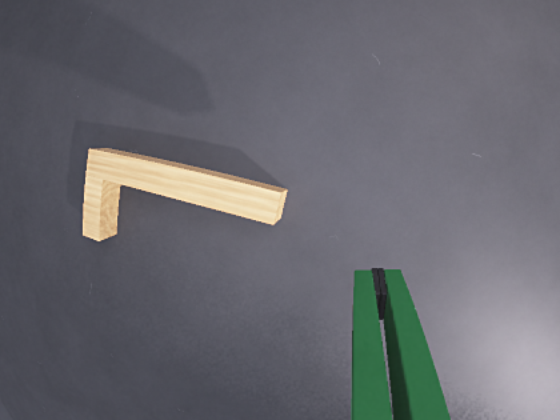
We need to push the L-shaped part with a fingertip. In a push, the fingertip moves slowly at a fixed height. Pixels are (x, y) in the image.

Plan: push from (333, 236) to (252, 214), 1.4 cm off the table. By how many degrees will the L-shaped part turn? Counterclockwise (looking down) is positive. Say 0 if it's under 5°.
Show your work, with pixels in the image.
In the image, it goes mostly left.
The center of mass is at (154, 185).
The push's line passes through the center of mass.
Pushing left, through the center of mass, slides it with almost no turn.
Answer: 0
